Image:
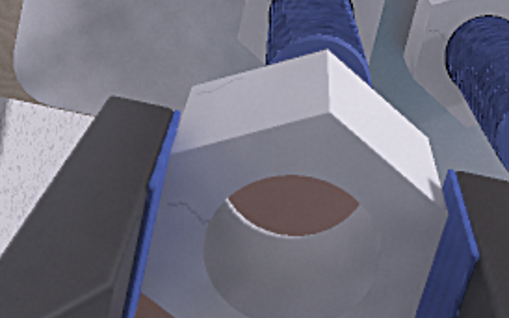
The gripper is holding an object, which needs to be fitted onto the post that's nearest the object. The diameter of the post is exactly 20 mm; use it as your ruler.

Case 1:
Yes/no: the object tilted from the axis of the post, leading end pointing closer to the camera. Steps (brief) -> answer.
Leading end at (295, 171)
10 mm back along its center line: (293, 216)
If it were straight, that would be at (295, 208)
The difference has a component of 8.0 px farther from the camera
At about 7.54 px/mm, that's 8.0 / 7.54 = 1.1 mm
Its back end leans asin(1.1 / 10) = 6° that way, so its leading end points closer to the camera
Answer: Yes
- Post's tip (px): (317, 88)
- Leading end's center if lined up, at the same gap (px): (325, 174)
